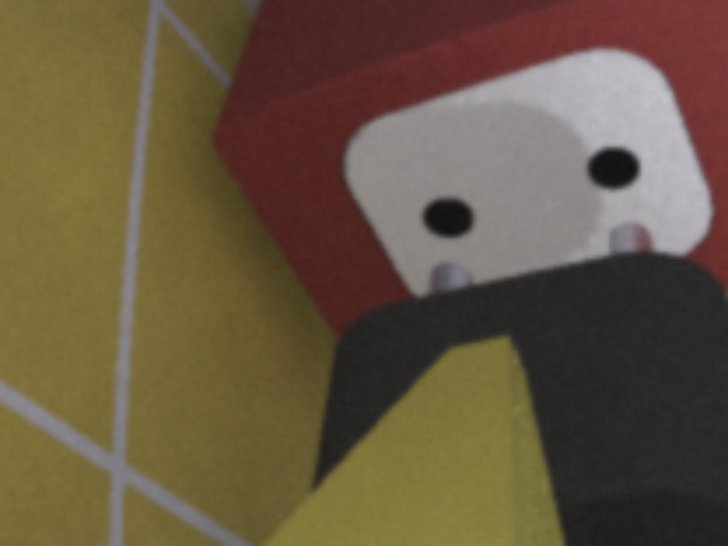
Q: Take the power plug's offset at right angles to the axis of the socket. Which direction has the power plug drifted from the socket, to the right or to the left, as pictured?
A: It has drifted to the right.
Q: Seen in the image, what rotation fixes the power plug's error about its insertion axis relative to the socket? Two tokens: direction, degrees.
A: anticlockwise 4.7
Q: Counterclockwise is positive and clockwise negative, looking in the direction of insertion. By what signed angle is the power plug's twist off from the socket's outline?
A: -4.7°
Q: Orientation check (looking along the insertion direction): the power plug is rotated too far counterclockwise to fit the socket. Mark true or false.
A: False
